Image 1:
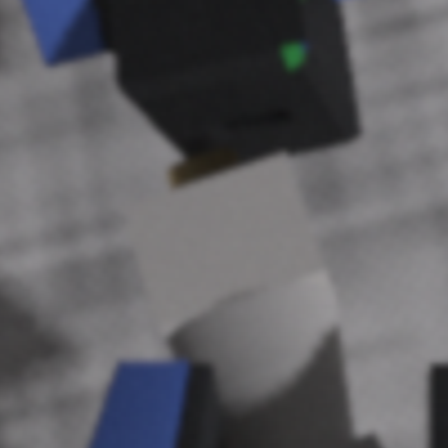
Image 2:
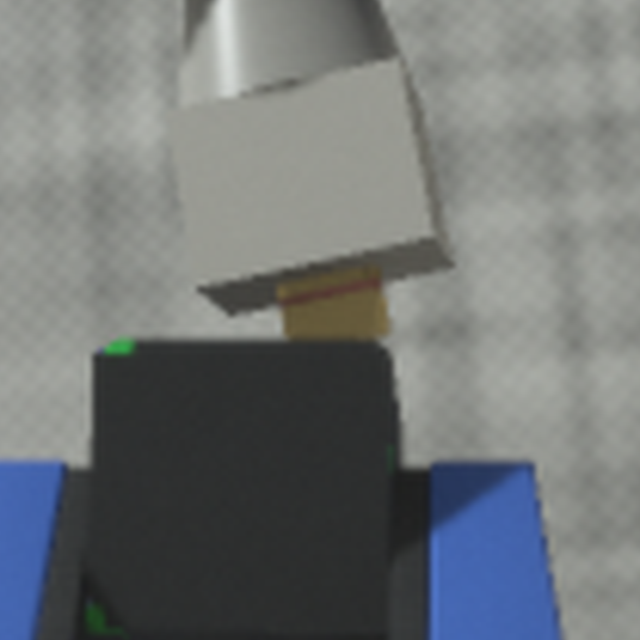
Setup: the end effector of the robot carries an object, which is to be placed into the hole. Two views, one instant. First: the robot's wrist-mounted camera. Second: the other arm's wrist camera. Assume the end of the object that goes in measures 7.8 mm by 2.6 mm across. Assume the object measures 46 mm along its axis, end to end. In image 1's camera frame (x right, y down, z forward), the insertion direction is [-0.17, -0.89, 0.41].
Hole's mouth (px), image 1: [249, 123]
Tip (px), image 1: [200, 160]
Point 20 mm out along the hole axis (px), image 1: [274, 304]
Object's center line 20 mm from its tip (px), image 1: [254, 329]
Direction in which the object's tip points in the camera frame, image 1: [-0.33, -0.82, 0.47]
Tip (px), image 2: [340, 343]
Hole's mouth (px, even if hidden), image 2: [258, 380]
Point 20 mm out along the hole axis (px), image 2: [263, 122]
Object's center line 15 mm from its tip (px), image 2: [304, 150]
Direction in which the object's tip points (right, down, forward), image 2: [0.19, 0.94, -0.29]
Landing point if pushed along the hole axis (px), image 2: [339, 381]
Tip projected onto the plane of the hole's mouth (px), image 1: [197, 135]
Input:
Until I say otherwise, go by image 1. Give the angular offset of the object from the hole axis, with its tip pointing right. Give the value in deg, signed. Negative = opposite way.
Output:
-9.4
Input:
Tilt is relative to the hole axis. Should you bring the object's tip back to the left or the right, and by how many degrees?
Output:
The right, 9.4°
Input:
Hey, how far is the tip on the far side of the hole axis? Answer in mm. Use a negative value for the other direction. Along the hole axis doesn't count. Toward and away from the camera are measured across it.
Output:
1.6
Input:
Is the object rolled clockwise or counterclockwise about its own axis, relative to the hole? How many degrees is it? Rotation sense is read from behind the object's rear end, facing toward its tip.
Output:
Unclear from this view: probably between 11.0° clockwise and 18.0° counterclockwise. I'd look again from closer, or from another side.
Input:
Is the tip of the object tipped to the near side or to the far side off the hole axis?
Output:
Far side
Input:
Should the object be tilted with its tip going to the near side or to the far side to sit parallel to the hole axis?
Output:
Near side
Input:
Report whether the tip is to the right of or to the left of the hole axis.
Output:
Left
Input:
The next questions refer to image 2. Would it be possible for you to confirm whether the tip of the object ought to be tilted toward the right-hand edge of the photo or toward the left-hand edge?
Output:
It ought to be tilted toward the left-hand edge.
